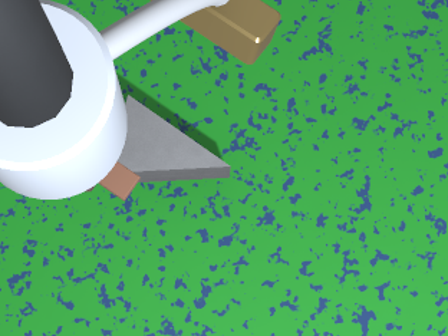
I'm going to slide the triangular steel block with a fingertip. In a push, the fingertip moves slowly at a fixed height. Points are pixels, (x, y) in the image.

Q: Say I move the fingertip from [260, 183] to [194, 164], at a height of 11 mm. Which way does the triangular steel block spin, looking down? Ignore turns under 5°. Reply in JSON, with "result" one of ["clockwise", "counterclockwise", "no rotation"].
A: {"result": "no rotation"}
